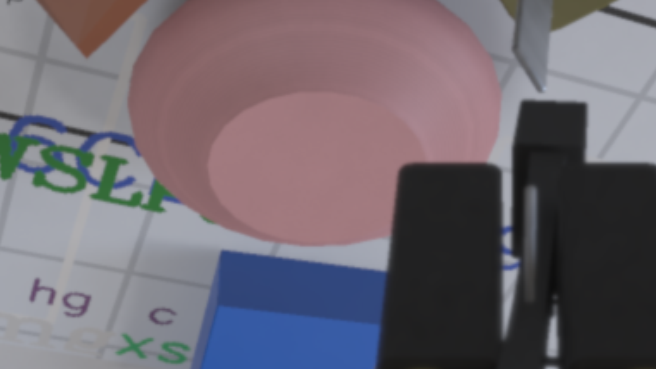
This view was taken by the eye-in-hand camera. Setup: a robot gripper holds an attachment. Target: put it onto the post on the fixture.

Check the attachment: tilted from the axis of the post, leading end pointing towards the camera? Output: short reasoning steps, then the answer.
If it were straight, the attachment would be seen about 30° from end-on
It's seen about 27° from end-on
Its back end leans 30 - 27 = 3° towards the camera, so its leading end points away from the camera
Answer: No
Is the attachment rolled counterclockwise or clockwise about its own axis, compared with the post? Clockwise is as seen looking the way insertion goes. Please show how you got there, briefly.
Across its leading end, its midline runs from (519, 154) to (586, 157)
Matched to the post, that would run from (523, 169) to (582, 141)
So it's rolled about 30° clockwise
Answer: Clockwise
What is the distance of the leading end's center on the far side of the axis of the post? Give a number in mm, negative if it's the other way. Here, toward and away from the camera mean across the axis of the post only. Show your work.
Leading end at (552, 155), post at (528, 70)
Gap along the axis ≈ 19.2 mm
Pushed straight on, it lands at (558, 66)
Its miss has a component of 6.2 px towards the camera
Scale that way ≈ 8.26 px/mm
Offset = 6.2 / 8.26 = 0.8 mm
Answer: -0.8
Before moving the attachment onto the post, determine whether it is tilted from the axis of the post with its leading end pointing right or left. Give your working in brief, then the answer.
Leading end at (552, 155)
30 mm back along its center line: (529, 334)
If it were straight, that would be at (541, 351)
The difference has a component of 12.8 px left
At about 13.0 px/mm, that's 12.8 / 13.0 = 1.0 mm
Its back end leans asin(1.0 / 30) = 2° that way, so its leading end points right
Answer: Right
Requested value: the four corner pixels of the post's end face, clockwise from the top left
(509, 49), (518, 44), (547, 91), (539, 95)
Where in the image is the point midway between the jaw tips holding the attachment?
(529, 234)
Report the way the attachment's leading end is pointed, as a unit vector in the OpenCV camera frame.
[0.09, -0.49, 0.87]
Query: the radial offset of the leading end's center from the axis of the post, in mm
3.3 mm
